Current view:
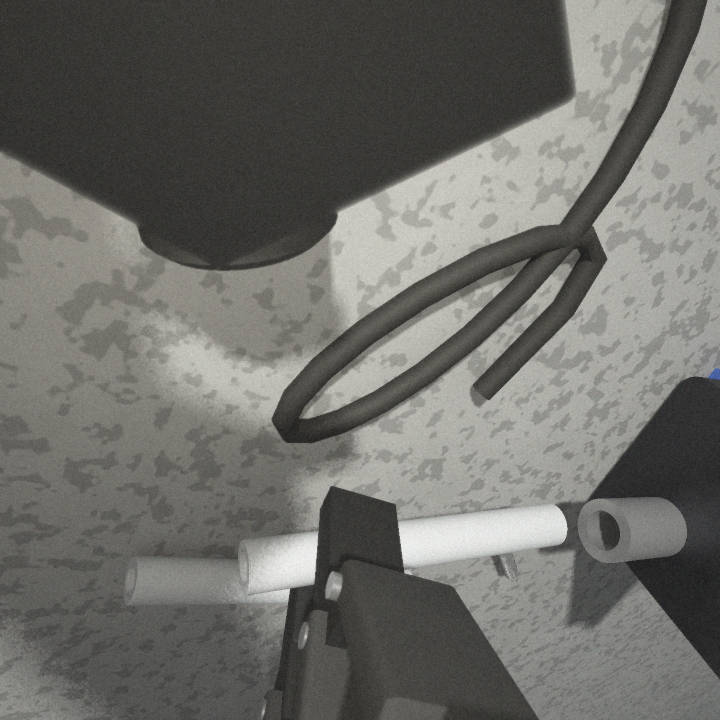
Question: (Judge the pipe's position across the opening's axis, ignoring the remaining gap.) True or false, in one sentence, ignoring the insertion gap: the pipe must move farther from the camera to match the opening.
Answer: True, it must move farther from the camera.
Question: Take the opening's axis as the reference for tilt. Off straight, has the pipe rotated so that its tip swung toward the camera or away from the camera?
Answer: Toward the camera
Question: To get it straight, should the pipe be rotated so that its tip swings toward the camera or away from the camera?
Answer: Away from the camera
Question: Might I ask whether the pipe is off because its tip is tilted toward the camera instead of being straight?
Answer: Yes
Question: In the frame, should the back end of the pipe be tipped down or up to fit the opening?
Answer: up
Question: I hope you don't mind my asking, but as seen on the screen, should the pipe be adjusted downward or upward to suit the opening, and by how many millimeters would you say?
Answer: Downward, 2.9 mm
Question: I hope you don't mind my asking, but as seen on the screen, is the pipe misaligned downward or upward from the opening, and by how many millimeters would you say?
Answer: Upward, 2.9 mm
